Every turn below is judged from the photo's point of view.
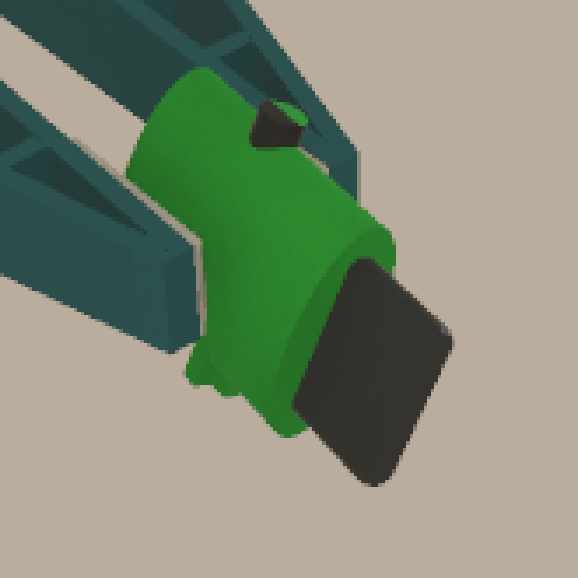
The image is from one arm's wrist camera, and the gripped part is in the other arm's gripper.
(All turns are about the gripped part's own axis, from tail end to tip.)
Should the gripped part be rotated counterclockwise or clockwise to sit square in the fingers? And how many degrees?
24.6° counterclockwise
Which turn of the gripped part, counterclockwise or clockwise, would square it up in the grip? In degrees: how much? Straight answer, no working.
24.6° counterclockwise
